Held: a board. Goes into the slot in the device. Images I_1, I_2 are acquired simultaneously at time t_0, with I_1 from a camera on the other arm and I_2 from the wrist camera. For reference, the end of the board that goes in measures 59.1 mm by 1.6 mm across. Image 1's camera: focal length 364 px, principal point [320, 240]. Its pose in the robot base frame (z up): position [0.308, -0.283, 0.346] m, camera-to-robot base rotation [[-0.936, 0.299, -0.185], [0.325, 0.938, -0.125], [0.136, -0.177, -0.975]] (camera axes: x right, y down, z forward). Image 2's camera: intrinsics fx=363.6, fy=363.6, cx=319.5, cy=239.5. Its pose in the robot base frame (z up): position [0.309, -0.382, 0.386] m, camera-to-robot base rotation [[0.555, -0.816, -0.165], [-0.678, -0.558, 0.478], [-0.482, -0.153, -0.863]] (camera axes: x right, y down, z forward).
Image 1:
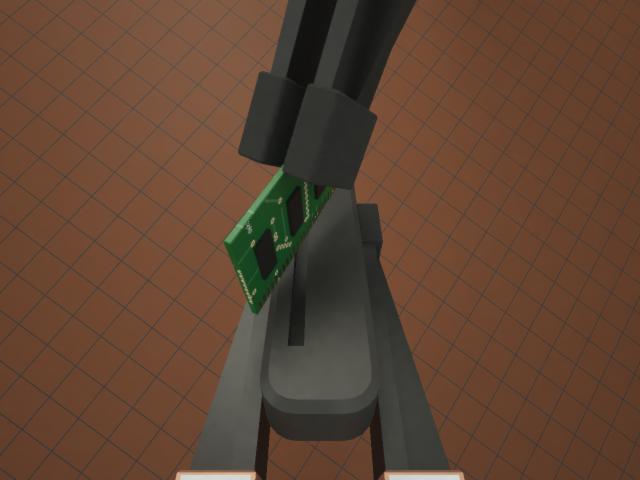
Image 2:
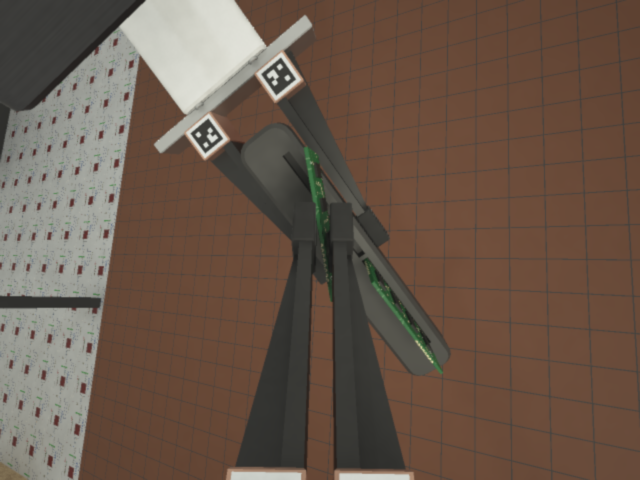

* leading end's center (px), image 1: [307, 229]
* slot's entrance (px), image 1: [301, 256]
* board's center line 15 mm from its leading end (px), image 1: [305, 194]
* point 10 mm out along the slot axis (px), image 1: [299, 229]
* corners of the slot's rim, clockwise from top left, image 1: [299, 198], [309, 198], [304, 345], [287, 345]
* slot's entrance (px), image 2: [325, 207]
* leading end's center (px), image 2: [327, 220]
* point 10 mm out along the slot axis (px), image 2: [326, 212]
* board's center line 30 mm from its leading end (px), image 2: [319, 225]
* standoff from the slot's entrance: 6.7 mm
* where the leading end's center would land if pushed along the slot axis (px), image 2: [327, 216]
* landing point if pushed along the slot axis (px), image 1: [308, 246]
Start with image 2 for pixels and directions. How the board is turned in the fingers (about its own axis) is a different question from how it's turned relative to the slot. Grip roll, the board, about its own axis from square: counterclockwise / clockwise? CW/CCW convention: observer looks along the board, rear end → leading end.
counterclockwise
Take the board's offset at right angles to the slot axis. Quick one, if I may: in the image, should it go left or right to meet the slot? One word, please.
left
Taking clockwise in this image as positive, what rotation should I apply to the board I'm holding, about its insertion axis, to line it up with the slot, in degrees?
-25.8°
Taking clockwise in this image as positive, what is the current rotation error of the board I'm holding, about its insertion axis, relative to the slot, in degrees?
+25.8°
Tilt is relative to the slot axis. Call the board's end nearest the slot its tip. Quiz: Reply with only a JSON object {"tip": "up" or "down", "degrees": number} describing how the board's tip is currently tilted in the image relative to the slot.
{"tip": "down", "degrees": 11.7}
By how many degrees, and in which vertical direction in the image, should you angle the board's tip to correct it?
11.7° up
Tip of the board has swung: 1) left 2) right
2
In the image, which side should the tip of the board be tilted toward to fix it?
Left
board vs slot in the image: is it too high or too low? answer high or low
low
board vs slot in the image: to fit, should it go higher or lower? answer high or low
high
